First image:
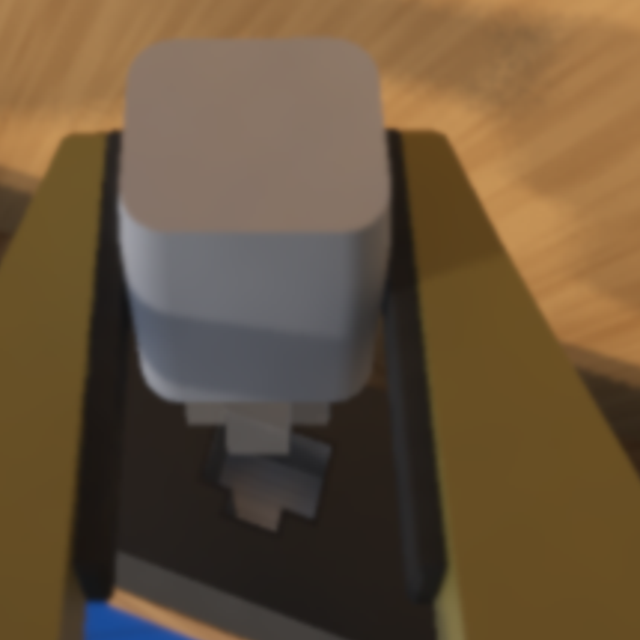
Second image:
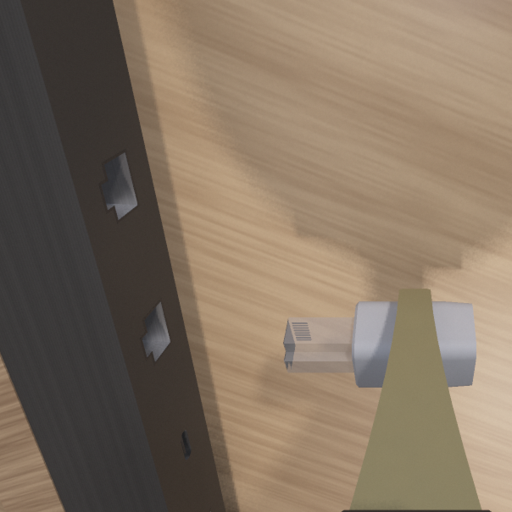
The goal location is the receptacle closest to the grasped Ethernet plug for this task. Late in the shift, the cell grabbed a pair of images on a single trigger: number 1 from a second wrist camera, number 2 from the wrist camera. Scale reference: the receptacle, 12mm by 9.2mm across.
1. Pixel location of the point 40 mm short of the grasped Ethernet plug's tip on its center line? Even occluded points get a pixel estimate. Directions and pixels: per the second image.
[467, 344]
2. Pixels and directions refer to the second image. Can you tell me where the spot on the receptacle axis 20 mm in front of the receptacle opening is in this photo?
[241, 336]
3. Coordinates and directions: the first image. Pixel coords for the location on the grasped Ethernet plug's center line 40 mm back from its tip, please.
[253, 136]
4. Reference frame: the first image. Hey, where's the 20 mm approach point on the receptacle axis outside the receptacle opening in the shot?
[261, 407]
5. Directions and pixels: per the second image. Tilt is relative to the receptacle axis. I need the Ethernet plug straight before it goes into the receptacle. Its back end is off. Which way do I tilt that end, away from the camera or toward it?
Toward the camera.
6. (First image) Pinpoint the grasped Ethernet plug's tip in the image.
[257, 384]
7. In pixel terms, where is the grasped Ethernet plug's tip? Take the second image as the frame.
[289, 344]
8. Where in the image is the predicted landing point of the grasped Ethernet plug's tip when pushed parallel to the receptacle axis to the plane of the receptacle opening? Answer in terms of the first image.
[266, 475]
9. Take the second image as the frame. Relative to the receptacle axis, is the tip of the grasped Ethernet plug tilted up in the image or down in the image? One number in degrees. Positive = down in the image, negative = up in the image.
3
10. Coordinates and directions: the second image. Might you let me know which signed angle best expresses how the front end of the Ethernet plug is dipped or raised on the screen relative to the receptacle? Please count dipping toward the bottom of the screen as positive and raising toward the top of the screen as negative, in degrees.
+3°
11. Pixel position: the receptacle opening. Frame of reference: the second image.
[157, 331]
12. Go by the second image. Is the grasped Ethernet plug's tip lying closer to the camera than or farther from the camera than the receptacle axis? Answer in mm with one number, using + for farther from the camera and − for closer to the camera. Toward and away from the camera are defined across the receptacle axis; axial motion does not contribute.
-0.7
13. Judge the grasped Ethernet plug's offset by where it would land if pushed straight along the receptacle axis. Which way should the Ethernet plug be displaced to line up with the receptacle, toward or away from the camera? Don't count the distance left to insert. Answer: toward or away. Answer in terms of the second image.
away
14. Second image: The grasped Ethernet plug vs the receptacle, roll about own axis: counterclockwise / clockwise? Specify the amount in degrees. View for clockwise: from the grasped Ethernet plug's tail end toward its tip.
counterclockwise, 18°
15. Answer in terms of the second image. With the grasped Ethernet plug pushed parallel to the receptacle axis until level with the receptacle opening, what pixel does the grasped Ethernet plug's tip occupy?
[155, 336]
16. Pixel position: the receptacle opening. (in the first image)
[266, 462]
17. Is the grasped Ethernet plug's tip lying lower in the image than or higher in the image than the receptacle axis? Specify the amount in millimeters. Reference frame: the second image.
lower, 1.0 mm
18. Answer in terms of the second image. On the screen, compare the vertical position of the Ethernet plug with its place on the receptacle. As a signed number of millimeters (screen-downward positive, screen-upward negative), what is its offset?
+1.0 mm
